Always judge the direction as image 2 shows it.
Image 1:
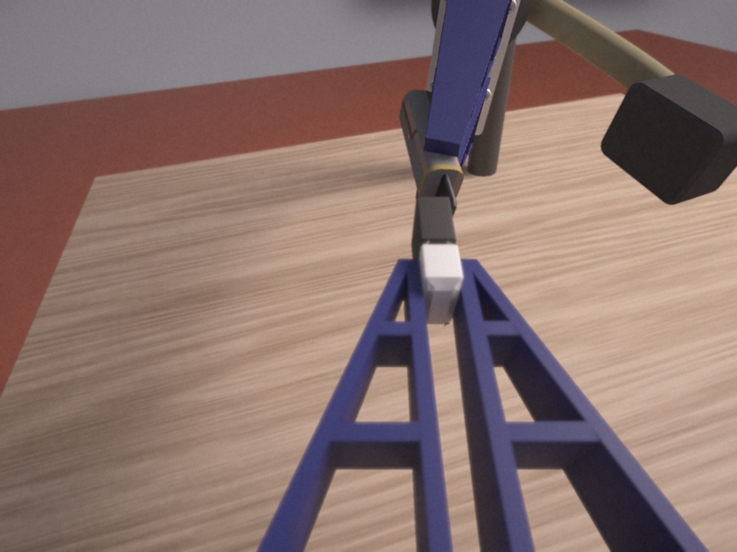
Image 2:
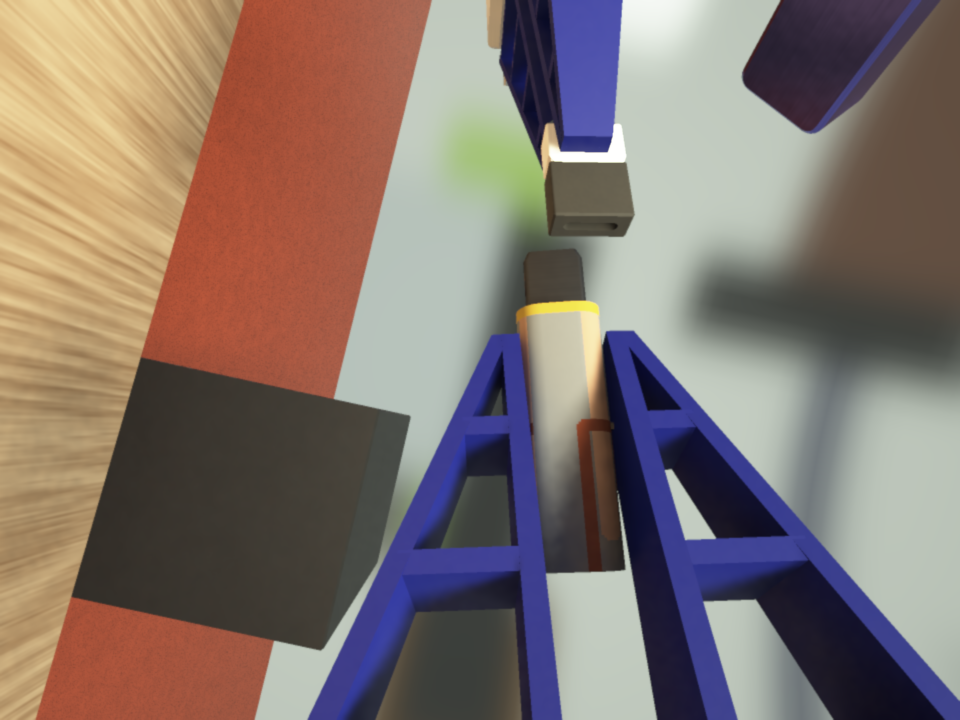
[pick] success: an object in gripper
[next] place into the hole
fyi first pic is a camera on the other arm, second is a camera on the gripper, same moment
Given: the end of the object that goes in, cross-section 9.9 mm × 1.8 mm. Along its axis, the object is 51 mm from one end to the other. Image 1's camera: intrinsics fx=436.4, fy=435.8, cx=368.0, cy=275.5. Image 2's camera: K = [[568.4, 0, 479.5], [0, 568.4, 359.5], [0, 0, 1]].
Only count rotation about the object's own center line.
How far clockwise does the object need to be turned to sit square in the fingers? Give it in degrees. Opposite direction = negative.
6
